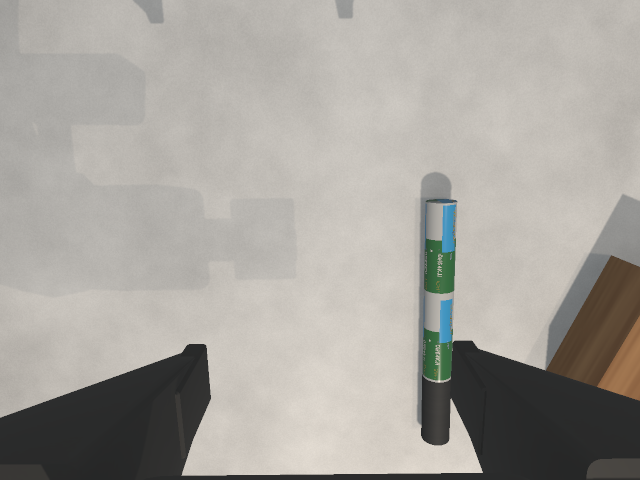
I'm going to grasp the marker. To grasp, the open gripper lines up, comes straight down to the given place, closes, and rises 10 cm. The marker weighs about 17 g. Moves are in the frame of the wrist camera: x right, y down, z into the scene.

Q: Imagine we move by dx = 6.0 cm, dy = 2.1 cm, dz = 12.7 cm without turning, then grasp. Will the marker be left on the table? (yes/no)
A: no
